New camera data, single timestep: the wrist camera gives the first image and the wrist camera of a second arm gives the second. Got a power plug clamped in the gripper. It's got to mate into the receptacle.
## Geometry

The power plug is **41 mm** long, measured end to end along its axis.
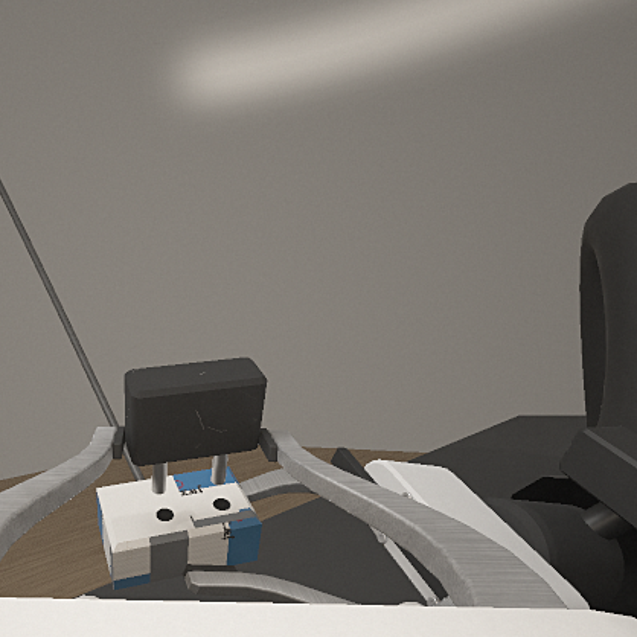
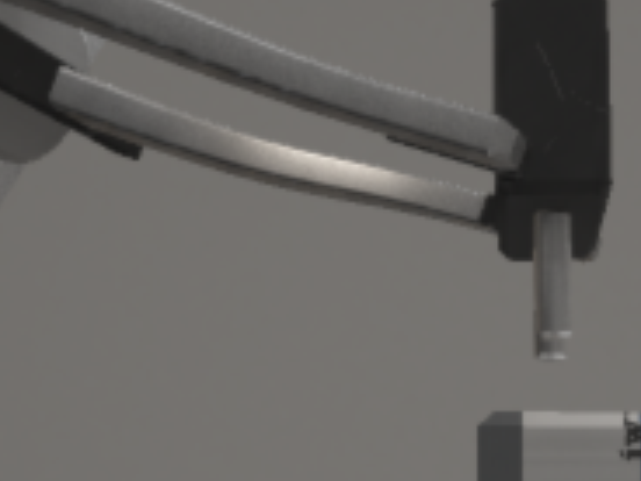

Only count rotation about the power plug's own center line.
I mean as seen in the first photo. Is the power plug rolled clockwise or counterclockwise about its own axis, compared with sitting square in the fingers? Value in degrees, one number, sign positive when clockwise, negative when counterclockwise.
-14
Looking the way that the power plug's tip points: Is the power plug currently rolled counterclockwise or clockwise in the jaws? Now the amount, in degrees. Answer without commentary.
counterclockwise, 14°
